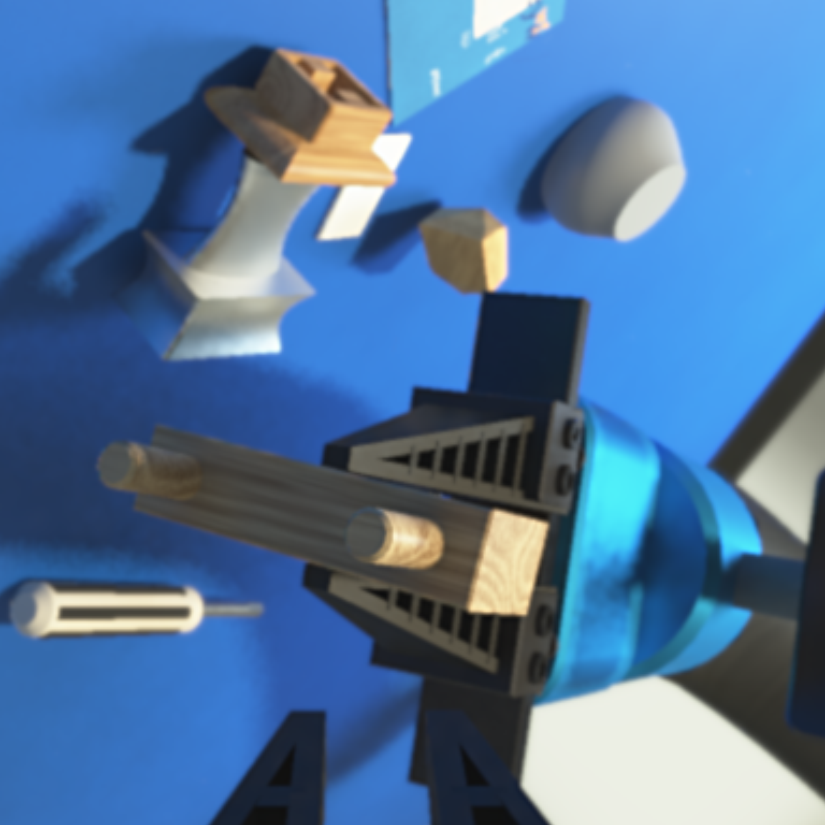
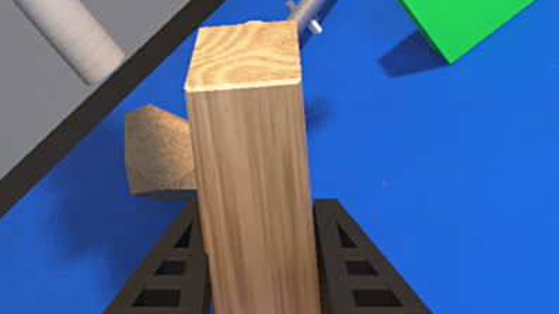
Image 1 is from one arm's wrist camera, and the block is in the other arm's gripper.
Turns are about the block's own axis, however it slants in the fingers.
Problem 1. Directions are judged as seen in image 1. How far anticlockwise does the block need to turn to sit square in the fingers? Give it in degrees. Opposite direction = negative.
5
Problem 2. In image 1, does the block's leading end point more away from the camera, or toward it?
Toward
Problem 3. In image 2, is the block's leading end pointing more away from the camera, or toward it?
Away
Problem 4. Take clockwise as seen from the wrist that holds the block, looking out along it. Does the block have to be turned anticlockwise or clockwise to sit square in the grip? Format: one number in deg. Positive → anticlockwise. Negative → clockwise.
-5
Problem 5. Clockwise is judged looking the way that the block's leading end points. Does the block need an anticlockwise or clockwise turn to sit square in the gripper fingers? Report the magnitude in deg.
Clockwise, 5 degrees
